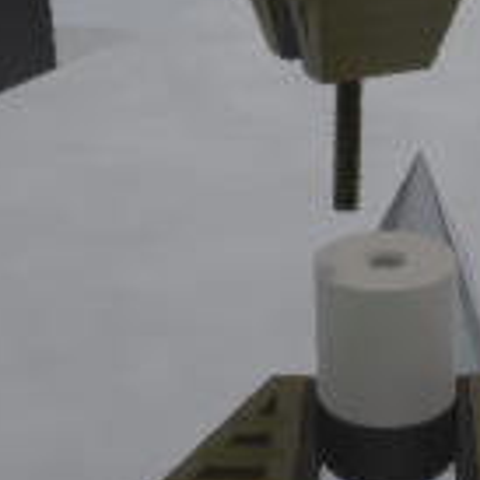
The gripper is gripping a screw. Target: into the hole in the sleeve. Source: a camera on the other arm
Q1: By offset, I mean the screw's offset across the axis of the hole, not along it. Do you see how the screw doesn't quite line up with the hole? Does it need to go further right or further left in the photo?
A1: It needs to go further right.
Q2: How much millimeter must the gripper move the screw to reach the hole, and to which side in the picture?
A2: 4 mm to the right
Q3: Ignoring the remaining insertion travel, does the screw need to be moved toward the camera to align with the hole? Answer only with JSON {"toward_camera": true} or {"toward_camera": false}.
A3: {"toward_camera": true}
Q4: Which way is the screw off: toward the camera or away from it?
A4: Away from the camera, 2 mm.
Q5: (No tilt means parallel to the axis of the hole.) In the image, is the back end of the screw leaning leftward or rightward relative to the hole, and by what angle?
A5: Rightward, 2.6°
